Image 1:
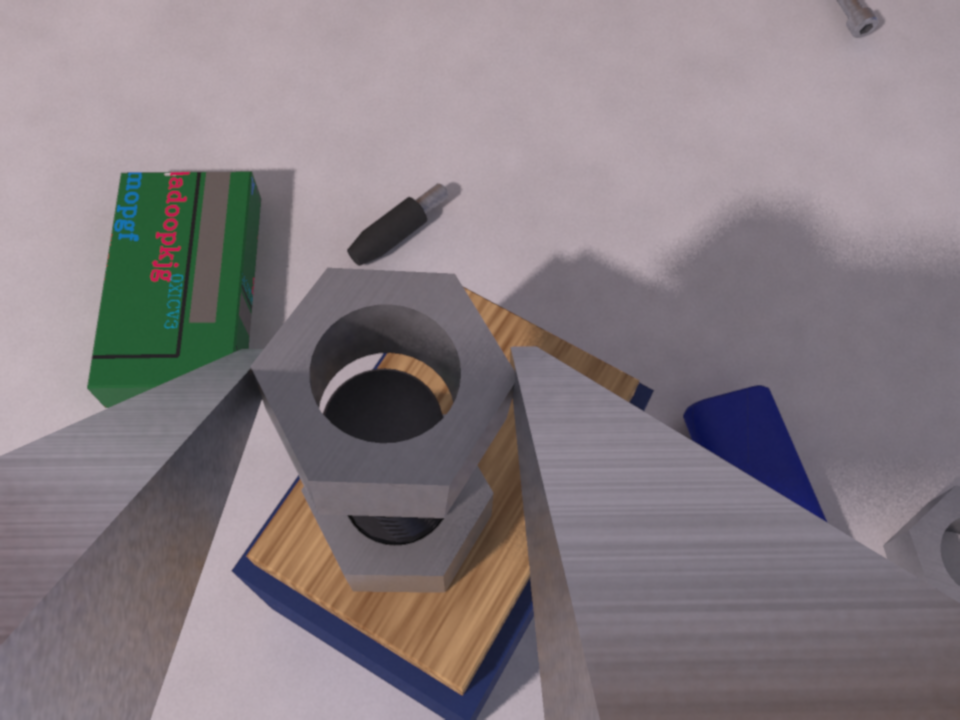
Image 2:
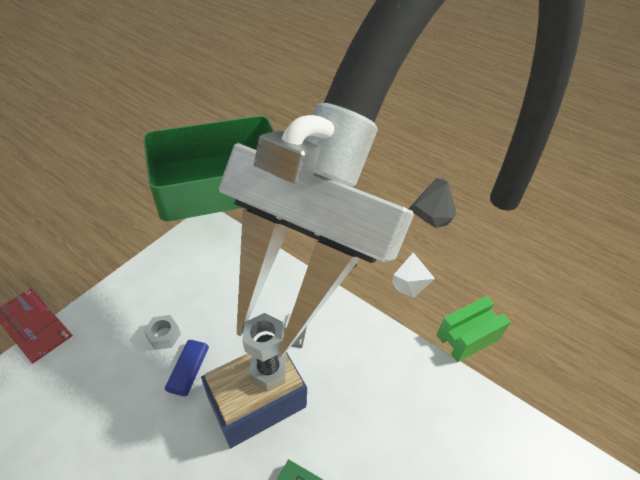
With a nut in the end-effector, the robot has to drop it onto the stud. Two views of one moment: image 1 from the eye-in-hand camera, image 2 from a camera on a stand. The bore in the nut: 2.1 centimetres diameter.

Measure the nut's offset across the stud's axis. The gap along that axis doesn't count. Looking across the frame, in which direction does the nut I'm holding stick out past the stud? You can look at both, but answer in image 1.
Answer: To the right.
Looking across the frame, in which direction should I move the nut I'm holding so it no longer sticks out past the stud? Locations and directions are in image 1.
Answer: To the left.
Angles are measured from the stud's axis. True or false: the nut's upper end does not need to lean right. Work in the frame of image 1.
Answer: true
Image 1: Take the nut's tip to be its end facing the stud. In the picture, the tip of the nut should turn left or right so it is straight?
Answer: right
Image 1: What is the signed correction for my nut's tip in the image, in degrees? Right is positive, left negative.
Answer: 3°
